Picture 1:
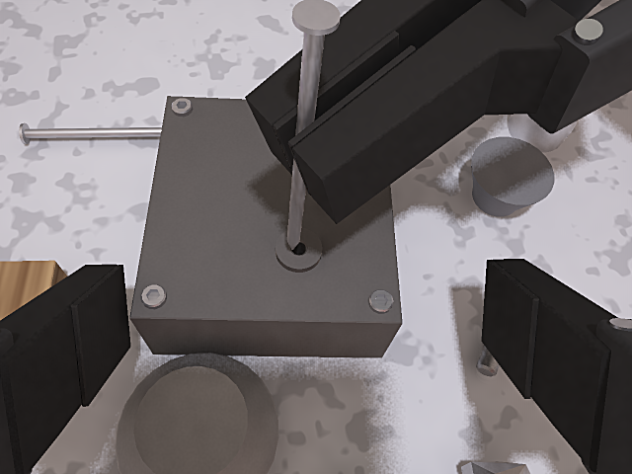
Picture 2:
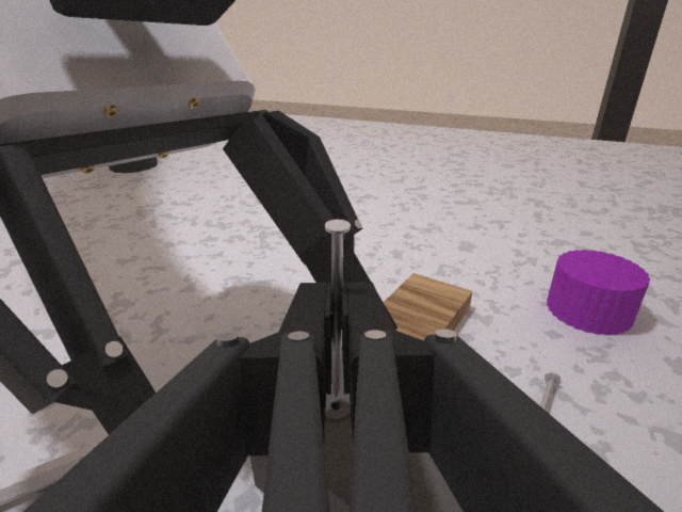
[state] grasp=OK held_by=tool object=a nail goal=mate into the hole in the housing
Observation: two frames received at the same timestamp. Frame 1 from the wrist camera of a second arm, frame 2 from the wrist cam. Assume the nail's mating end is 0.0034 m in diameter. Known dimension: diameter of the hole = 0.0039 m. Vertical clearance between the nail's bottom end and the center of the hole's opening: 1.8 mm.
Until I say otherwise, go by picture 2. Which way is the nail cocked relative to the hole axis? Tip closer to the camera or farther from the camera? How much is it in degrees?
2 deg farther
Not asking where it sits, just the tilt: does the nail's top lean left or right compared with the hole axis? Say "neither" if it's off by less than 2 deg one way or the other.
neither
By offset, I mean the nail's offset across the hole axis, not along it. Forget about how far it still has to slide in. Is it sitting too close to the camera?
No
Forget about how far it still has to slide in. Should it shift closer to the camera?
Yes
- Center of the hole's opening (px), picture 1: (299,247)
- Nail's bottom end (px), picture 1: (292,249)
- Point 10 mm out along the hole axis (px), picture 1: (300,229)
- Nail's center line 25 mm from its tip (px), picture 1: (298,194)
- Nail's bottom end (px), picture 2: (335,397)
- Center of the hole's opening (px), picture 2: (336,405)
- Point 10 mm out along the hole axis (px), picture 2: (335,385)
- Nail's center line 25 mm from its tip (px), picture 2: (336,347)
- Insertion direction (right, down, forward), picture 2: [0.01, 0.87, 0.48]
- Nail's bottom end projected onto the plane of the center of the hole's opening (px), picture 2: (336,400)
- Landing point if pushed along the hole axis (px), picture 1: (292,252)
